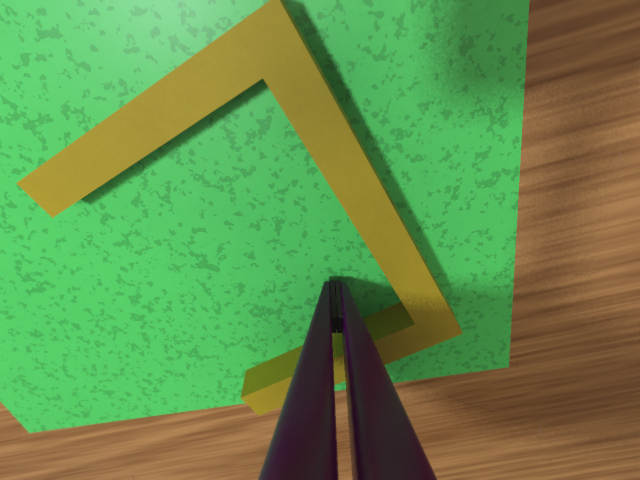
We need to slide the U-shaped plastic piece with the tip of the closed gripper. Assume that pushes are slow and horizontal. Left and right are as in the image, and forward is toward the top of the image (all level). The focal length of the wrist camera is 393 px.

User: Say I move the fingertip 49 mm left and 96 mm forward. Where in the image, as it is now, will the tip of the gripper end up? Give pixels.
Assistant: (196, 59)

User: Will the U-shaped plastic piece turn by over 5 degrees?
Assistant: No.
